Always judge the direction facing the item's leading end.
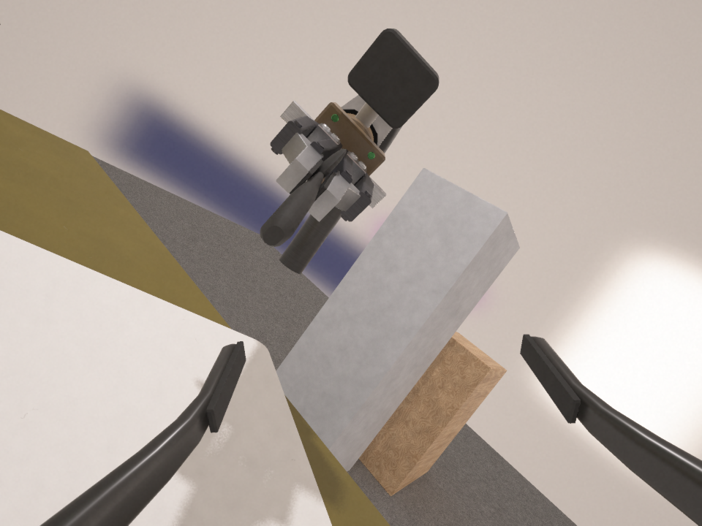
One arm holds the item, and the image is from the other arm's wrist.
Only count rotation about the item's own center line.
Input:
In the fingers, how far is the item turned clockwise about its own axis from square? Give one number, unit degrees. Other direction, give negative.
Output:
5

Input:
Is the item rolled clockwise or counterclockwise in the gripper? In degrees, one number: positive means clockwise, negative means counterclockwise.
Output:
5

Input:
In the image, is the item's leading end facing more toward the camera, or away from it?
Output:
toward
